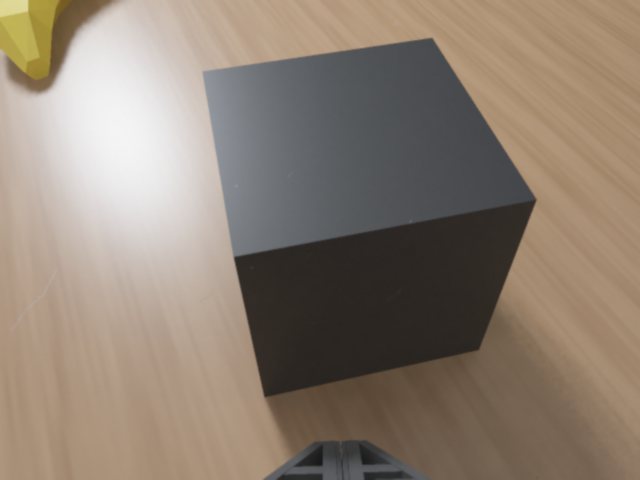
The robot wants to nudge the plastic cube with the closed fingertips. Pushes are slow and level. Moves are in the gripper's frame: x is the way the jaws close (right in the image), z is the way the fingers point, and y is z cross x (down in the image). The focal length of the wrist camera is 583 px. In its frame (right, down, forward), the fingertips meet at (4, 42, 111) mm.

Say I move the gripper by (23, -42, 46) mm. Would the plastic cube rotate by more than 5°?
Yes
